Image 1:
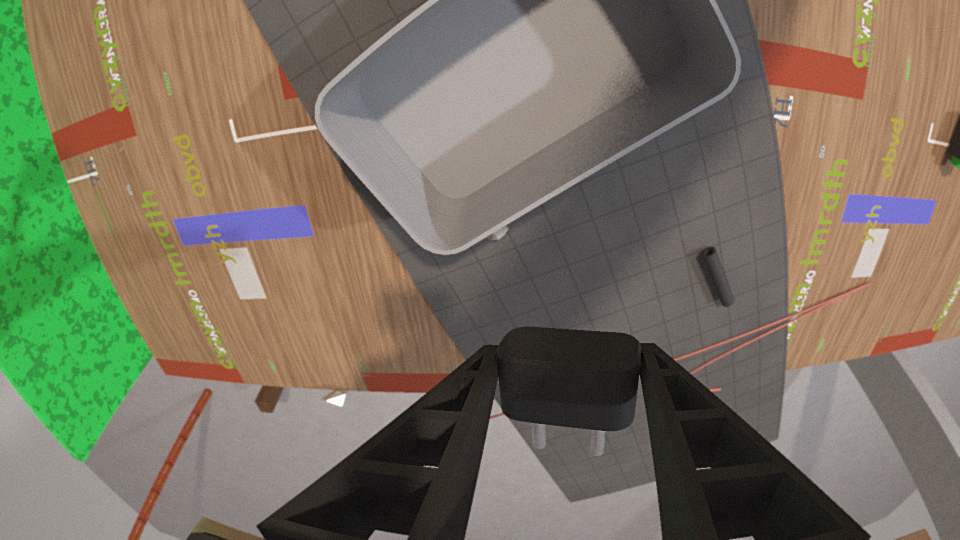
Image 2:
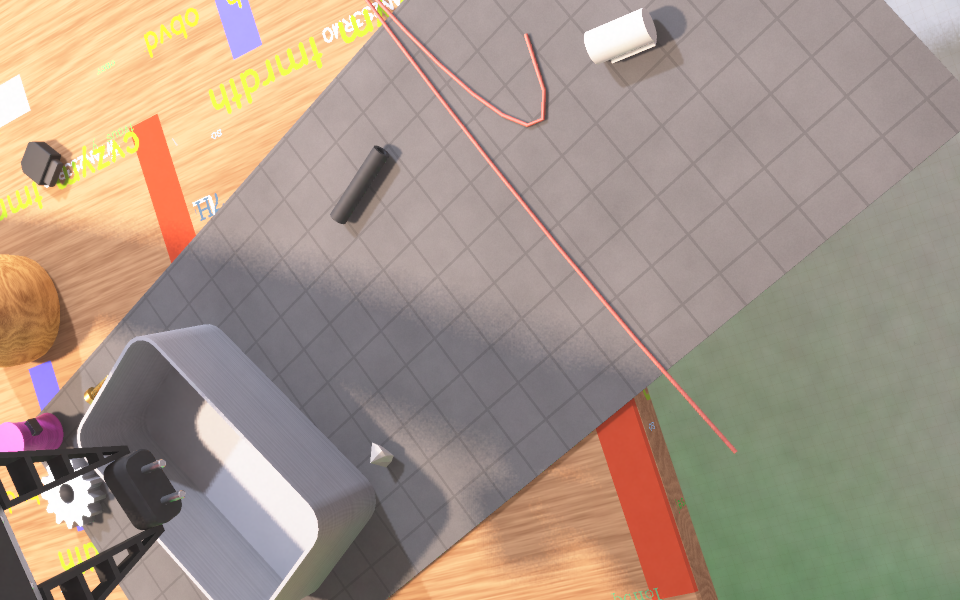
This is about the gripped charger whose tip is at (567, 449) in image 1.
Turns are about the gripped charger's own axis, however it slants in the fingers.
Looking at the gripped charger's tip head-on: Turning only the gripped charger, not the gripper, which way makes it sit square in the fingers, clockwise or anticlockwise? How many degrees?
10 degrees clockwise
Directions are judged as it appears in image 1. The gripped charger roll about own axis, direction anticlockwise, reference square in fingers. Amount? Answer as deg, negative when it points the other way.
-10
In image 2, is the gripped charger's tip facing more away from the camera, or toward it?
toward
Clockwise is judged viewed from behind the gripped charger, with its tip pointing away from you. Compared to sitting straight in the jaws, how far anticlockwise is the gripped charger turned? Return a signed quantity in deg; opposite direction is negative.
-10
